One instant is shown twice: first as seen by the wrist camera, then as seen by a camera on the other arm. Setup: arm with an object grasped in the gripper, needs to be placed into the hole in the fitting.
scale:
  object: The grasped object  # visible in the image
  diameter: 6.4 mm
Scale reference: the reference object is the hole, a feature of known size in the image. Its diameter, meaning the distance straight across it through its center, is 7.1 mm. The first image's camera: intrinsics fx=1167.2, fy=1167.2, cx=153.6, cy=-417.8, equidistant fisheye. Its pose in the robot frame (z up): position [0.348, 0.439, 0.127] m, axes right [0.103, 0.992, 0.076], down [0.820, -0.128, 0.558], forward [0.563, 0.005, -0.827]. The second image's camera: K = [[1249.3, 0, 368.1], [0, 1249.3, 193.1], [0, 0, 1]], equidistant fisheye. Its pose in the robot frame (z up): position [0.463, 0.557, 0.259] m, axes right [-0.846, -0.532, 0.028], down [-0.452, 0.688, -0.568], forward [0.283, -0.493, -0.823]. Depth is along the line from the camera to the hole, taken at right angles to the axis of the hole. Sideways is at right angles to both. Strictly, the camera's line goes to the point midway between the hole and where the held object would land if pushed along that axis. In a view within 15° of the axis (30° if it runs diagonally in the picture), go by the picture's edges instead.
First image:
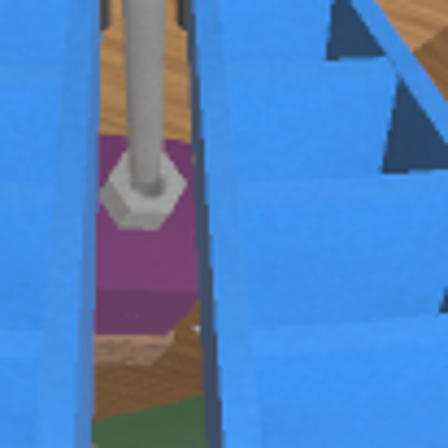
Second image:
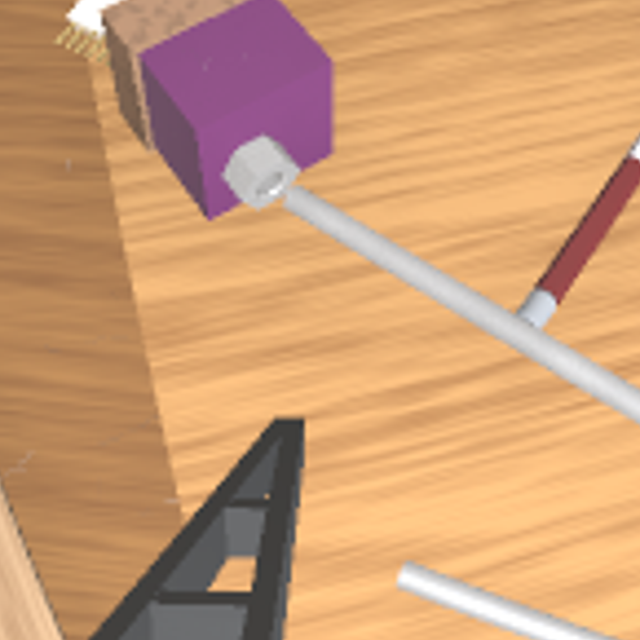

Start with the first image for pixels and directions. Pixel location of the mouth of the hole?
(148, 180)
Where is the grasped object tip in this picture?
(145, 168)
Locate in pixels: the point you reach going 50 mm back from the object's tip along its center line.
(144, 55)
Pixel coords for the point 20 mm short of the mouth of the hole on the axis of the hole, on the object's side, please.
(178, 134)
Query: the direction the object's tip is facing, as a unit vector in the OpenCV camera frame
[0.00, 0.77, 0.63]
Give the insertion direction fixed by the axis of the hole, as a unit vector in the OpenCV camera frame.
[-0.29, 0.81, 0.52]
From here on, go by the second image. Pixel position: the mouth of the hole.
(271, 185)
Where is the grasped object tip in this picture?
(292, 197)
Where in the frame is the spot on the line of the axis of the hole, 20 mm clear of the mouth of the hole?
(318, 244)
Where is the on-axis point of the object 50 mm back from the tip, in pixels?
(467, 303)
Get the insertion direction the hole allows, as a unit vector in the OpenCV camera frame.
[-0.57, -0.68, 0.45]
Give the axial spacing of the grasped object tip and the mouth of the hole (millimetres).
5.7 mm
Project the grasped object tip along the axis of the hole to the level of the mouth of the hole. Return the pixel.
(279, 180)
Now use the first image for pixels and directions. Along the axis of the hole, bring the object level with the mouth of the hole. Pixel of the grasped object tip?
(137, 180)
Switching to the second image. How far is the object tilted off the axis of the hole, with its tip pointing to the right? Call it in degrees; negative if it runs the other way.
-18
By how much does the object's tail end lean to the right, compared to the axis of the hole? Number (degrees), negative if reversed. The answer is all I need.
+18
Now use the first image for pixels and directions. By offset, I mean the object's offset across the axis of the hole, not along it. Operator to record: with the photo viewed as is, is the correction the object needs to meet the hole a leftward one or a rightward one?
Rightward
